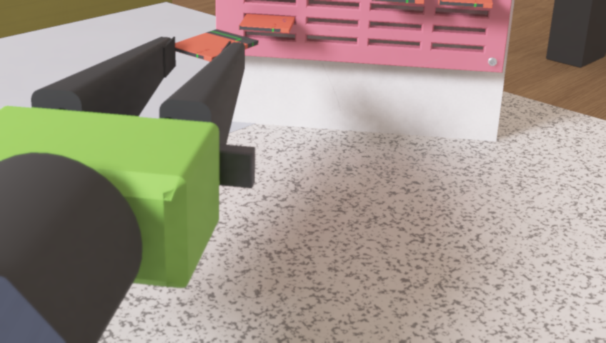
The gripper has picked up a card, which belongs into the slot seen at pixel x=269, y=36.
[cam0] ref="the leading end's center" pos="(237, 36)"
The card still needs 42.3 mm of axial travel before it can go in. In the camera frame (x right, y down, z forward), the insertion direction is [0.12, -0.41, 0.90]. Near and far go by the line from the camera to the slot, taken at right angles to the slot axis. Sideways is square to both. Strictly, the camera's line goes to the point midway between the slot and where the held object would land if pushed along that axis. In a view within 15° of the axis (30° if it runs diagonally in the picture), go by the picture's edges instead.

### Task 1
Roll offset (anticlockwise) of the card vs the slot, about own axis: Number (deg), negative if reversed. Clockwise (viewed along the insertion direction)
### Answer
-1
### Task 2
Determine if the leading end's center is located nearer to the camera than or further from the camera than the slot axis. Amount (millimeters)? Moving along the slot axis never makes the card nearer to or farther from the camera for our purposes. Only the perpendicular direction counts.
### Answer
5.9 mm nearer
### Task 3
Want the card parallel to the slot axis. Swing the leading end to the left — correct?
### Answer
Yes
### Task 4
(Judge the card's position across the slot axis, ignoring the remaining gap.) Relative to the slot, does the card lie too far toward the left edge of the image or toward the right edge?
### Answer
It lies too far toward the left edge.
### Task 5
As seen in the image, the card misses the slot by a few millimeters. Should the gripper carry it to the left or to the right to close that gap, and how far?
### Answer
To the right, 12.8 mm
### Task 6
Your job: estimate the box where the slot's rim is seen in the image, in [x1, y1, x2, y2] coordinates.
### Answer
[244, 31, 295, 40]
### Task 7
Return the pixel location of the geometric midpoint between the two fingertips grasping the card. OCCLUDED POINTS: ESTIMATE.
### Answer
(202, 53)
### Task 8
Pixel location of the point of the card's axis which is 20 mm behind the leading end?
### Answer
(208, 46)
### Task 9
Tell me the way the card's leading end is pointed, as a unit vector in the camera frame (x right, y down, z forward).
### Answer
[0.58, -0.33, 0.75]
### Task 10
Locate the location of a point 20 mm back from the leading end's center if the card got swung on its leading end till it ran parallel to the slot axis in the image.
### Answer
(228, 49)
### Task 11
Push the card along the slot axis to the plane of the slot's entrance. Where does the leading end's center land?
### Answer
(253, 12)
